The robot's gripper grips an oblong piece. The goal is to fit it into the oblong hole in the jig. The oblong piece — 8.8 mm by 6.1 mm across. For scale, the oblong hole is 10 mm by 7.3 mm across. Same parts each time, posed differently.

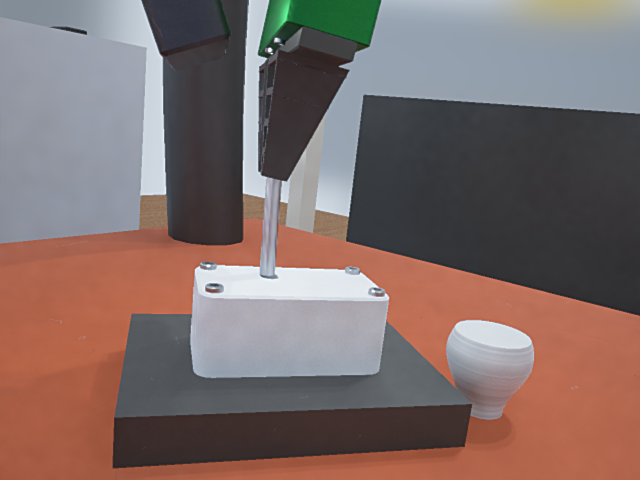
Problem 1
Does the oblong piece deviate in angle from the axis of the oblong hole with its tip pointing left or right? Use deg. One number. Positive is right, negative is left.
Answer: 1
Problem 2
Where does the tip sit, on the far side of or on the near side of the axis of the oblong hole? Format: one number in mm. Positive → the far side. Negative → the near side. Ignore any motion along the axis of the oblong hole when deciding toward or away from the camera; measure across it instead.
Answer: 1.3
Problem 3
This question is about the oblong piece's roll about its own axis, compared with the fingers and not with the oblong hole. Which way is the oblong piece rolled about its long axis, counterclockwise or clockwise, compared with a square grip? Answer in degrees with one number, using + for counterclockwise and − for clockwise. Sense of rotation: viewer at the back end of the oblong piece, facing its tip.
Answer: -16

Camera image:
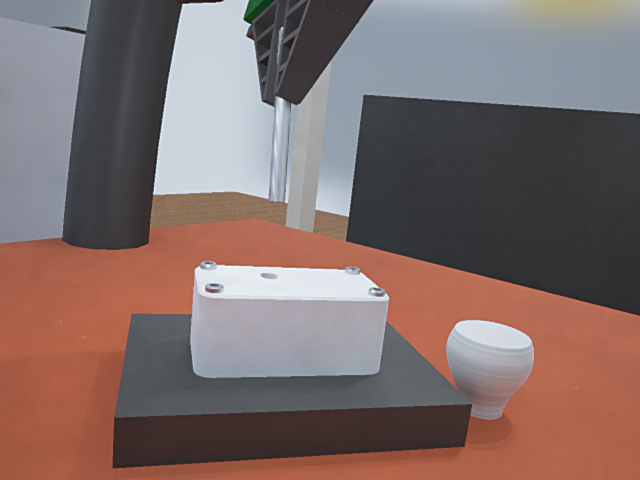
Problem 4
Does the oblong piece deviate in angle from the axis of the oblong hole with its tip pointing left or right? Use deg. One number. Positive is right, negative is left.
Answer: 2
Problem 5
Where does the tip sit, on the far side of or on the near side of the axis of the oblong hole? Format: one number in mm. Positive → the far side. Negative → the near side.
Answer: 0.3
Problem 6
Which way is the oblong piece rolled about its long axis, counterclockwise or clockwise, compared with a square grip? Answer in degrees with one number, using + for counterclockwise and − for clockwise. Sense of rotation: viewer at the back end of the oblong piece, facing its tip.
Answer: -8

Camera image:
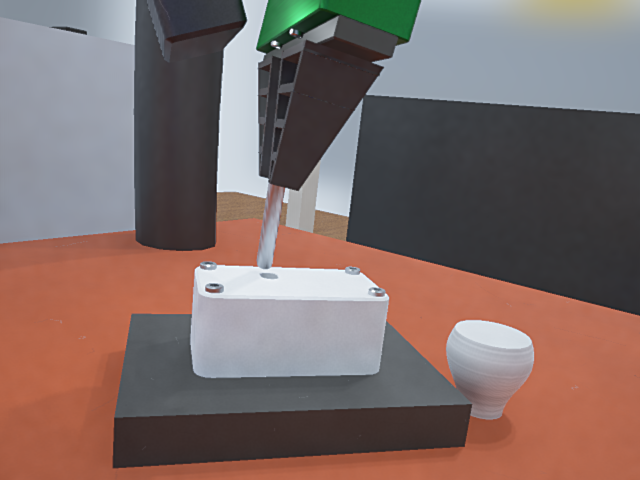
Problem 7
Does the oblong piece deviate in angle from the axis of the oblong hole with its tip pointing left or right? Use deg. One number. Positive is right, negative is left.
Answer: -3
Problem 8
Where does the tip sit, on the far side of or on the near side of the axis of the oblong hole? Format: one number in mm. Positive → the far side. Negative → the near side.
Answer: 4.0
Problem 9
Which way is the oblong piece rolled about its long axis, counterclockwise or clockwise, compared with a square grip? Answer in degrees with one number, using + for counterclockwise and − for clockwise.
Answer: 0

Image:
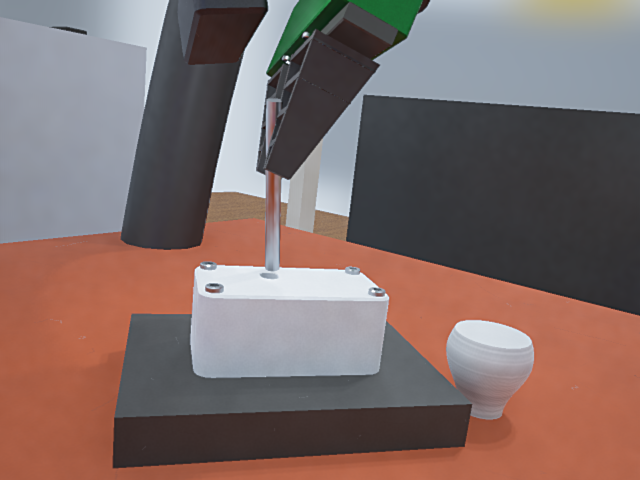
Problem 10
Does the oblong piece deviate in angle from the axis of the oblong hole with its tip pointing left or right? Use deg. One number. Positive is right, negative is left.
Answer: 4
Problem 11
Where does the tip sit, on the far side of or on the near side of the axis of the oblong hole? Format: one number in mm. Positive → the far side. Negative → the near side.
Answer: 6.6
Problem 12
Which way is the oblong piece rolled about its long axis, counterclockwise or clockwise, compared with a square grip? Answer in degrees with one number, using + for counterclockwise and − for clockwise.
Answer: -7

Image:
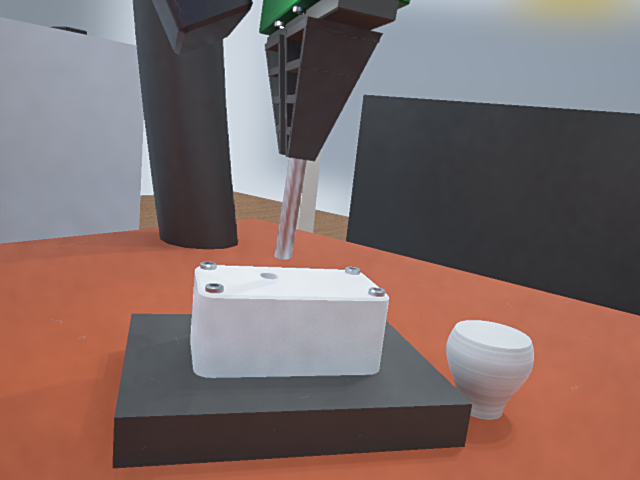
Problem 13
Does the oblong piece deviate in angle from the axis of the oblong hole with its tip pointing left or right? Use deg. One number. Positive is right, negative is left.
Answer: -3
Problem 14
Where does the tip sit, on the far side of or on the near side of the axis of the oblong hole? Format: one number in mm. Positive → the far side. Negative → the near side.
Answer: -3.8
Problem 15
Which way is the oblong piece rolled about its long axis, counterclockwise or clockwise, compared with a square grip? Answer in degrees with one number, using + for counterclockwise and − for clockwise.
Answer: -31

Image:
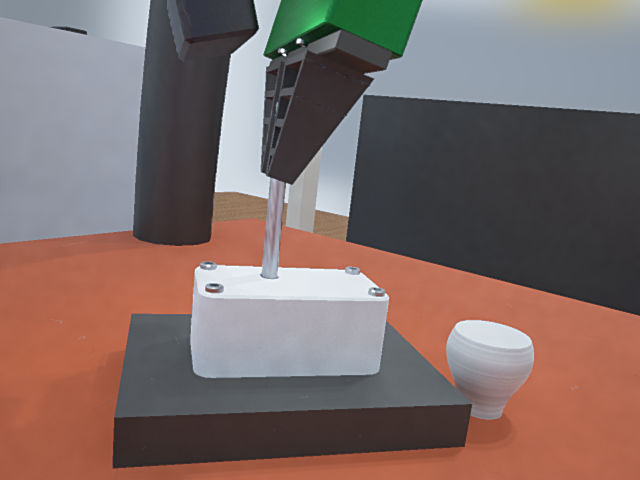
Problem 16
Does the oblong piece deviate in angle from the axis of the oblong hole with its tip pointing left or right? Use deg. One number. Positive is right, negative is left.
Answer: 0
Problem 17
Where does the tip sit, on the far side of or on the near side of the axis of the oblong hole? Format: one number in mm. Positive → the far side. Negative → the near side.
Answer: 0.0
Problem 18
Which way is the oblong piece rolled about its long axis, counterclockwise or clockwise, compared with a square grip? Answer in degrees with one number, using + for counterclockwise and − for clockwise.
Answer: 0

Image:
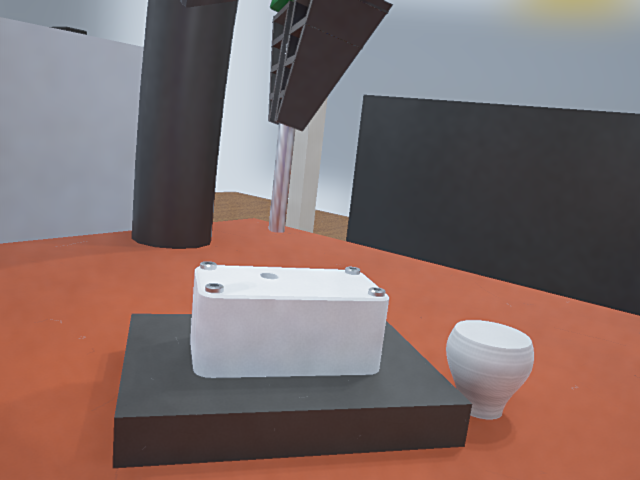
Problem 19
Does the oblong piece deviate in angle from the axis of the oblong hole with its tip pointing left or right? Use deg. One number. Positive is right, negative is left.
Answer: 0
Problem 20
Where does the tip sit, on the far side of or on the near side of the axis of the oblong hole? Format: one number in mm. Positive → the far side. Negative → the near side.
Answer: -7.4
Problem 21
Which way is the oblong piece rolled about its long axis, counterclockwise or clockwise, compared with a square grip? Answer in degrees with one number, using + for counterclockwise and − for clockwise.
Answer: -3

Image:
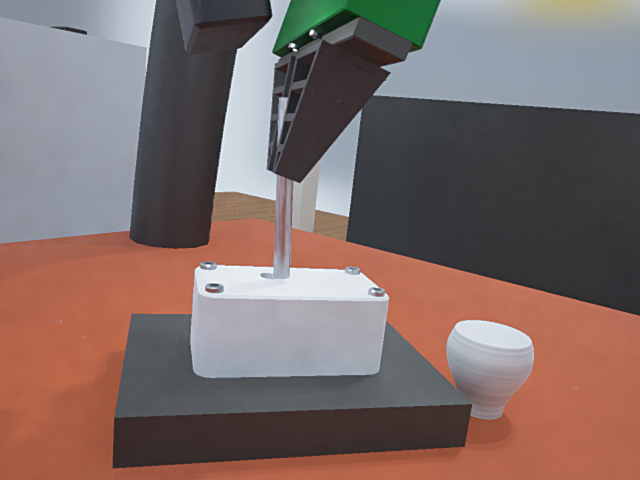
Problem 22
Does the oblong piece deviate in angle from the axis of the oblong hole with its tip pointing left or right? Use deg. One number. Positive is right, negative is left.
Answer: 3
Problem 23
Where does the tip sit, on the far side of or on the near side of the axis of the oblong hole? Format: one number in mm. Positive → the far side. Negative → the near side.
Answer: -6.0
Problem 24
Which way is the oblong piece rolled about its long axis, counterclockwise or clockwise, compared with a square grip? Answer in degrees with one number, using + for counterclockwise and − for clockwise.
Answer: 0
